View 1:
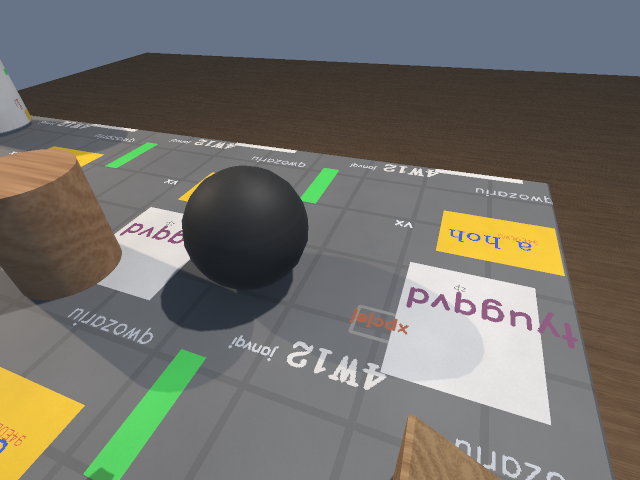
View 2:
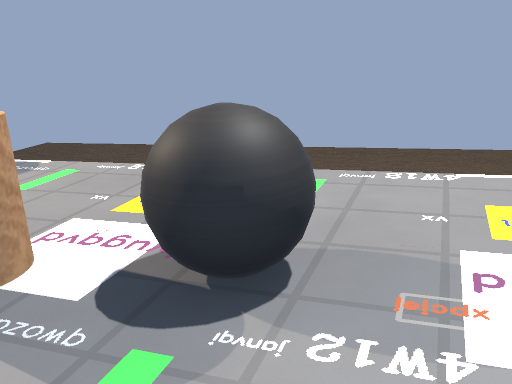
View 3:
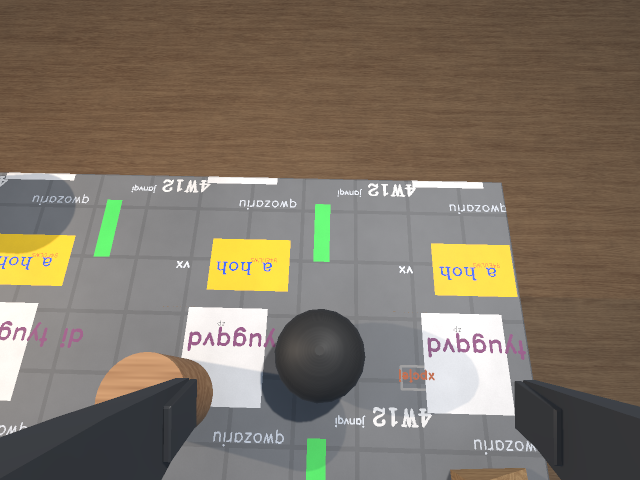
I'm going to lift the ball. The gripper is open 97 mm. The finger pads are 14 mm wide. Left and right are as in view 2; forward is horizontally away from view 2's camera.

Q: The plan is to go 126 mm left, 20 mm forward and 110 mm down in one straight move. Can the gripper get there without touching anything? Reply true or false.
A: true
